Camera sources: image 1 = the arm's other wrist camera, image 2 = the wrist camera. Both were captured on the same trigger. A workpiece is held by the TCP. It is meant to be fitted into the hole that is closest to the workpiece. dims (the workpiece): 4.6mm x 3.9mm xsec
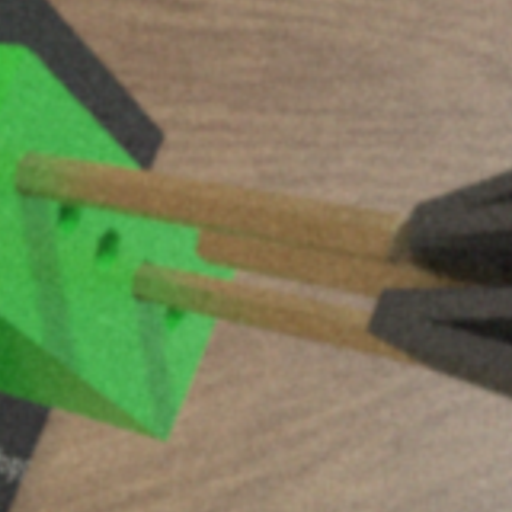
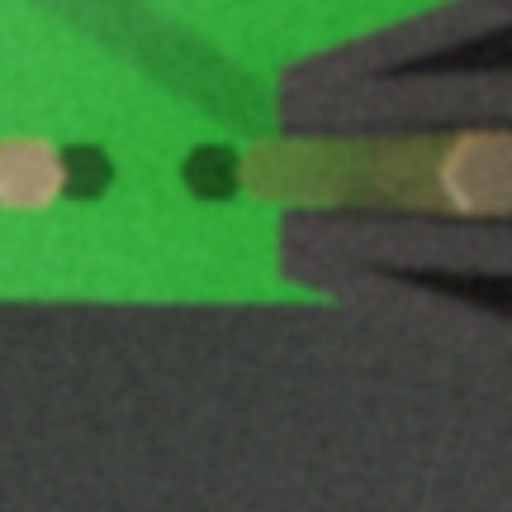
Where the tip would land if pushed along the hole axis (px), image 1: (69, 213)
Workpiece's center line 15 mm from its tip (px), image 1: (356, 270)
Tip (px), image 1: (205, 240)
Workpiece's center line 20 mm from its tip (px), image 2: (355, 171)
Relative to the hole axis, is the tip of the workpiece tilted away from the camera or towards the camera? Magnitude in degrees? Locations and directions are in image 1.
0°
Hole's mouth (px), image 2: (214, 172)
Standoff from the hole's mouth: 15.8 mm
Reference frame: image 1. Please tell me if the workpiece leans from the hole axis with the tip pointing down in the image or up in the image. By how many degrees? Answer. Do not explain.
0°
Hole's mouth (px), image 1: (69, 213)
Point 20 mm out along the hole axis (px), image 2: (284, 172)
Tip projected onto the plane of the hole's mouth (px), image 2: (215, 170)
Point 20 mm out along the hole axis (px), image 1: (246, 247)
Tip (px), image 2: (269, 170)
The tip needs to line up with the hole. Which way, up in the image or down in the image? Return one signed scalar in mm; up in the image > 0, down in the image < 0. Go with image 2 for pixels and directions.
-0.1
